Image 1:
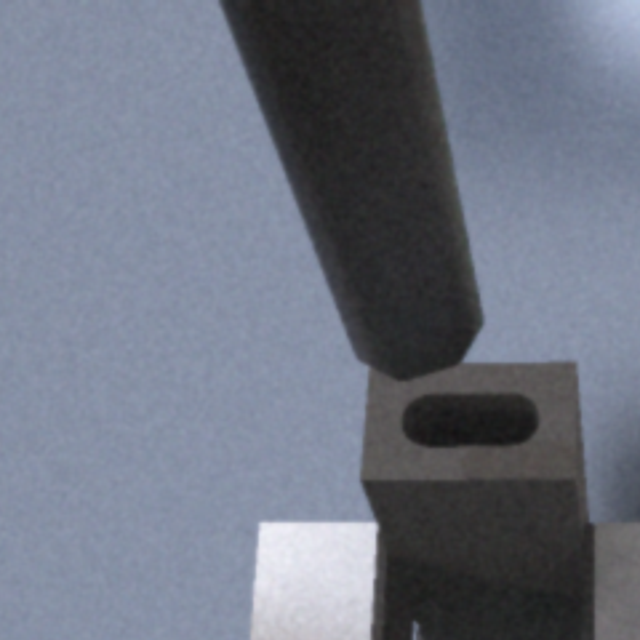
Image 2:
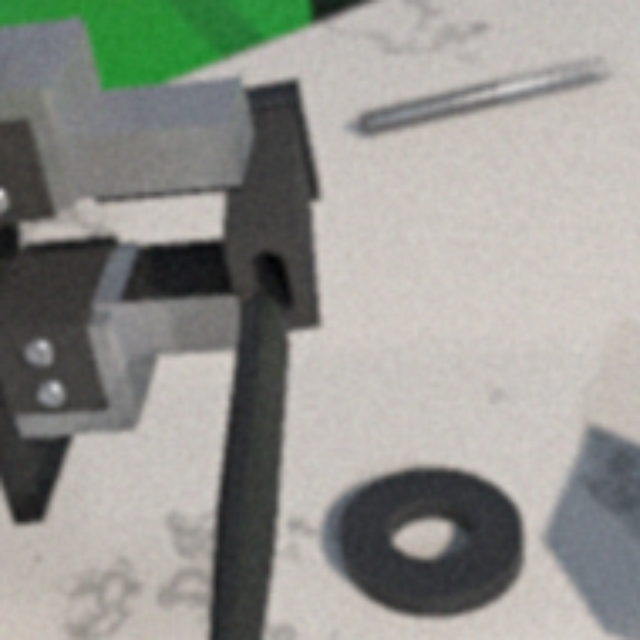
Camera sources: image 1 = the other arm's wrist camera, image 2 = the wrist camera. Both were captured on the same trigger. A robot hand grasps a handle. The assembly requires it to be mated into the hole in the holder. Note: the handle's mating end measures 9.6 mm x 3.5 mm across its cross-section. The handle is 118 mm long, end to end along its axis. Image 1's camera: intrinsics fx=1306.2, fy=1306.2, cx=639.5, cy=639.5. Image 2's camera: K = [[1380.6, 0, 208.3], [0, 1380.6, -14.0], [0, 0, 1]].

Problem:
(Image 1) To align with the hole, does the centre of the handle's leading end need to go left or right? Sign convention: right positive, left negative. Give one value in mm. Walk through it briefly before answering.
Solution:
Leading end at (427, 361), hole at (470, 419)
Gap along the axis ≈ 8.6 mm
Pushed straight in, it lands at (443, 424)
Its miss has a component of 27.7 px left
Scale that way ≈ 12.55 px/mm
Offset = 27.7 / 12.55 = 2.2 mm
Answer: 2.2
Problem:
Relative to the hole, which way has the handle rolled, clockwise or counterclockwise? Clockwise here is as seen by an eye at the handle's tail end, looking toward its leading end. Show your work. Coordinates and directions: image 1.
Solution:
Across its leading end, its midline runs from (389, 373) to (463, 350)
Matched to the hole, that would run from (388, 362) to (465, 361)
So it's rolled about 19° counterclockwise
Answer: Counterclockwise
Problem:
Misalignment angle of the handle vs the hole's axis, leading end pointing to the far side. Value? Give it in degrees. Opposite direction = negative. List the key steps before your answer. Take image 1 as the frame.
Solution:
If it were straight, the handle would be seen about 36° from end-on
It's seen about 32° from end-on
Its tail end leans 36 - 32 = 4° to the near side, so its leading end points to the far side
Answer: 4
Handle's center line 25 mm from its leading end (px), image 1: (359, 127)
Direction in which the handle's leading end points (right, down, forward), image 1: [0.00, 0.32, 0.95]
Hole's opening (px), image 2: (272, 284)
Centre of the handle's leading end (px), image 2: (267, 308)
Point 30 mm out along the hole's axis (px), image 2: (276, 428)
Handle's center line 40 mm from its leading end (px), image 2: (245, 534)
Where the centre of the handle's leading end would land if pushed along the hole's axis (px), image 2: (266, 272)
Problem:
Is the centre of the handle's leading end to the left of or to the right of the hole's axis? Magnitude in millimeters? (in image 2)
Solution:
Left, 0.8 mm
